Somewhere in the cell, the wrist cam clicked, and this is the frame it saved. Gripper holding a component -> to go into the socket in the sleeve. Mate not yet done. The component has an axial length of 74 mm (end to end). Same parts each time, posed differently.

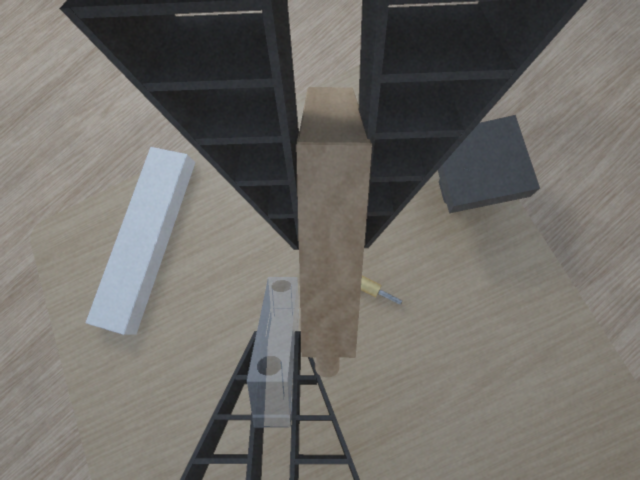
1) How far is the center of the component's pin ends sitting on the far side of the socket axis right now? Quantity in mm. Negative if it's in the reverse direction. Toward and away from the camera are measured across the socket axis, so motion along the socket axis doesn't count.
-3.0
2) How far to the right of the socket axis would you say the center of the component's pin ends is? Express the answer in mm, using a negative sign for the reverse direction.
17.9
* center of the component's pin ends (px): x=326, y=323
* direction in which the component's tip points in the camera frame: [-0.01, 0.86, 0.51]

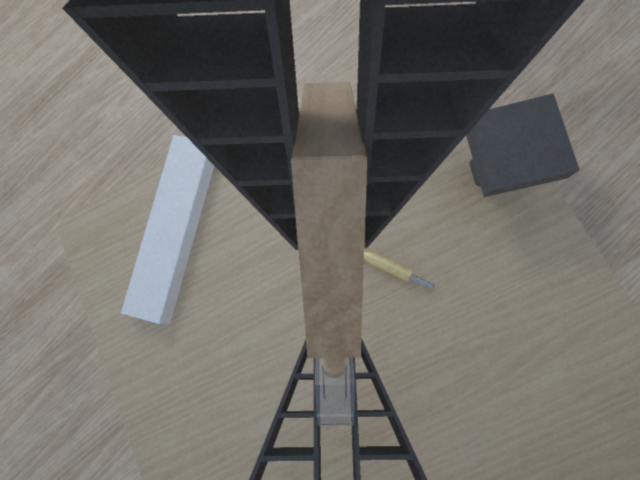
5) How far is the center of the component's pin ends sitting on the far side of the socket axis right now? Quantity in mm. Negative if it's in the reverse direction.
0.0
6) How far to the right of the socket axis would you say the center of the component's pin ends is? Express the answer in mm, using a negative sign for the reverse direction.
0.0
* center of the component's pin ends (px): x=333, y=318
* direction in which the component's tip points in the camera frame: [0.04, 0.82, 0.57]

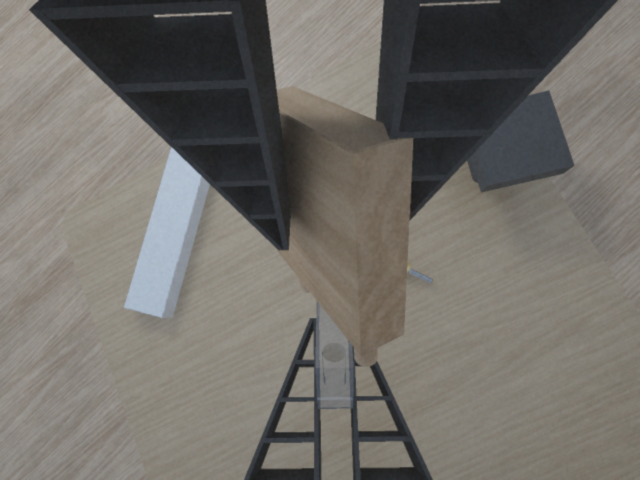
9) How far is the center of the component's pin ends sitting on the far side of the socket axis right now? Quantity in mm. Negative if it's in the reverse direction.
-6.4
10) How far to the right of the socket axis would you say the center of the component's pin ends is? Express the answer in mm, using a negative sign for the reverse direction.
0.5
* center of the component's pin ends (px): x=334, y=319
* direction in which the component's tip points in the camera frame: [0.08, 0.83, 0.56]

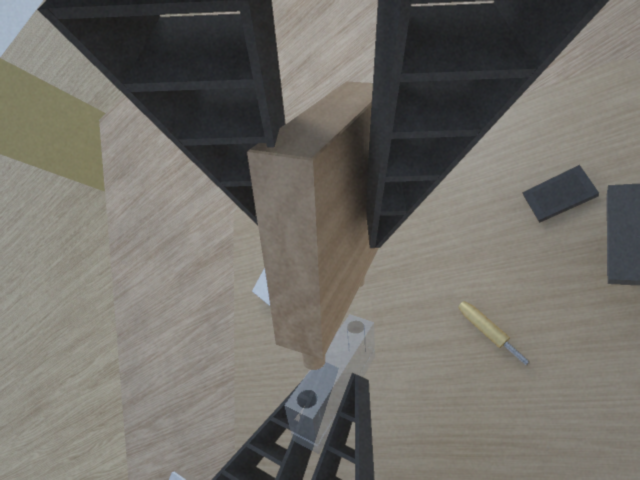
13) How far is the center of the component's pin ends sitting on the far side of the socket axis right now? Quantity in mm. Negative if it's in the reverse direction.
-5.6
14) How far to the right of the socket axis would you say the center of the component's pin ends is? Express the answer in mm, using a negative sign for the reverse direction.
3.0
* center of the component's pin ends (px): x=336, y=318
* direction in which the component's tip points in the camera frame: [0.04, 0.82, 0.57]

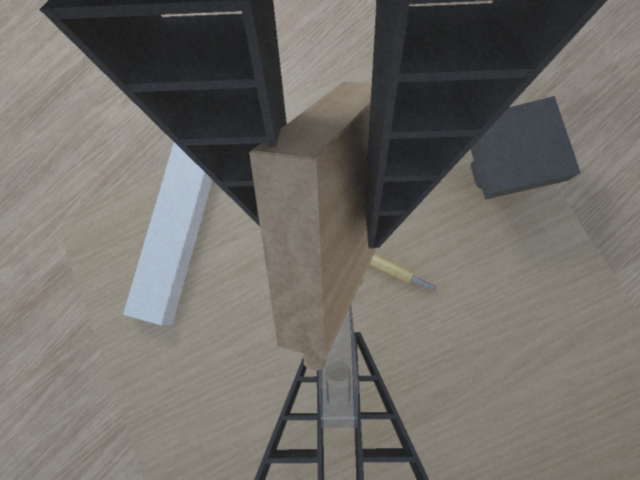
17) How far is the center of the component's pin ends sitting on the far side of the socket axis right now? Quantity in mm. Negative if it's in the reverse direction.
-0.1
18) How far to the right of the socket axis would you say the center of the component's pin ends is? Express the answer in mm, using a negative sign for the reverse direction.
0.1
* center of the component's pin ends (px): x=336, y=318
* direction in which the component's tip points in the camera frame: [0.04, 0.82, 0.57]

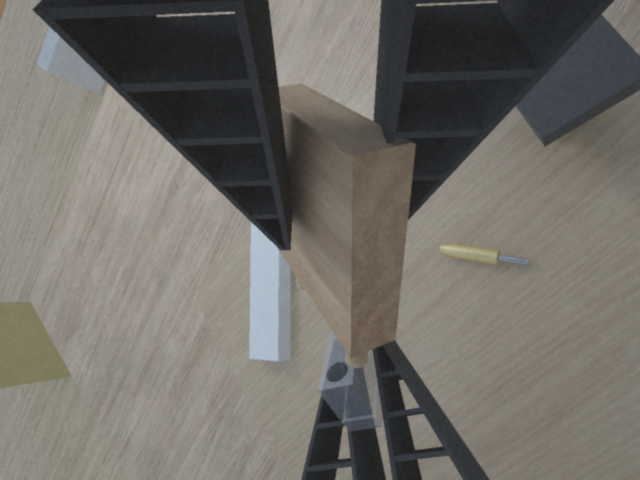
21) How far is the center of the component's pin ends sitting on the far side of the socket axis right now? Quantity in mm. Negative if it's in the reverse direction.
-0.4
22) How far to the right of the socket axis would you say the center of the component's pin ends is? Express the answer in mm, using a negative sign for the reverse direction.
-3.1
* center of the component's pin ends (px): x=328, y=318
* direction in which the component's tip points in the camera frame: [0.04, 0.82, 0.57]

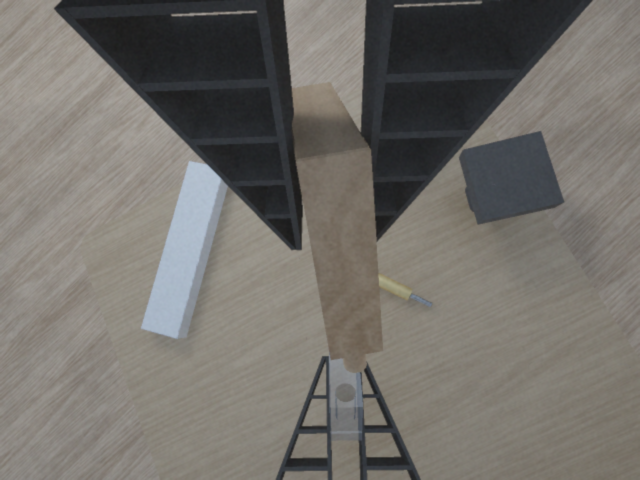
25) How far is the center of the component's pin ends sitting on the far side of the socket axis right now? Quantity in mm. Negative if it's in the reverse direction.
-9.7
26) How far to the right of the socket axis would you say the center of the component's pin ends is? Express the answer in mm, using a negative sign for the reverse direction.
0.6
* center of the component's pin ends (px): x=344, y=318
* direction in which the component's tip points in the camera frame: [0.13, 0.82, 0.56]

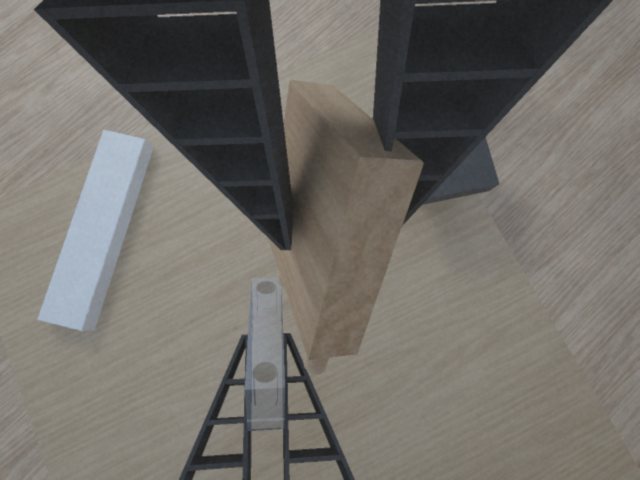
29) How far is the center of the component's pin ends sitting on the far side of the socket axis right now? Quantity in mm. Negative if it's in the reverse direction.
-1.0
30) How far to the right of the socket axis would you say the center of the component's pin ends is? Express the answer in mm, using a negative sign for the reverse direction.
11.8
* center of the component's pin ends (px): x=299, y=319
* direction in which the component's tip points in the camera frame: [-0.18, 0.82, 0.54]
